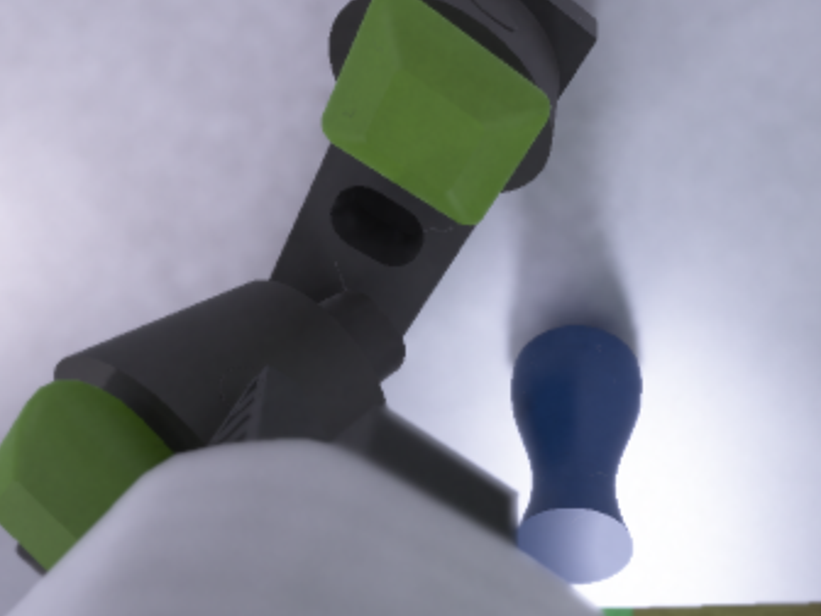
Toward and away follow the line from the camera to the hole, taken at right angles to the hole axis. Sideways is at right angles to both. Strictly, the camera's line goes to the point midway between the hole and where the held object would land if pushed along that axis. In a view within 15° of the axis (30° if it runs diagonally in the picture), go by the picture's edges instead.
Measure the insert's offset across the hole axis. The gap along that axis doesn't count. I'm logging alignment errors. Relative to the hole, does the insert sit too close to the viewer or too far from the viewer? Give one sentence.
It sits too far from the viewer.

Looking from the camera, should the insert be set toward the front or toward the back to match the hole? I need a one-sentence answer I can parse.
It should be set toward the front.

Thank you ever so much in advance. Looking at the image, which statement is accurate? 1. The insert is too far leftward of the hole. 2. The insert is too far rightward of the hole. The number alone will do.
2

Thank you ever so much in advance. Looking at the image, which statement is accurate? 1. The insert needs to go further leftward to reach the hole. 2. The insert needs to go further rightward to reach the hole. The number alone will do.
1

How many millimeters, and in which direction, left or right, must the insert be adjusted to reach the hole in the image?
9.1 mm, left

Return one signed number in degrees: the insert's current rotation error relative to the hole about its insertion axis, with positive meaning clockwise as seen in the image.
13

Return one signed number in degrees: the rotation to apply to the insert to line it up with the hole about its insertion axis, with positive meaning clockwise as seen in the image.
-13

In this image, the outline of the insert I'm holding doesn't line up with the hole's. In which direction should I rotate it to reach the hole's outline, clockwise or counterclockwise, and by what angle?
Counterclockwise, 13°.

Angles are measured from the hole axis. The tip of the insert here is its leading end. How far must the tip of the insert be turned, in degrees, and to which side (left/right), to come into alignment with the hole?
20 degrees, left
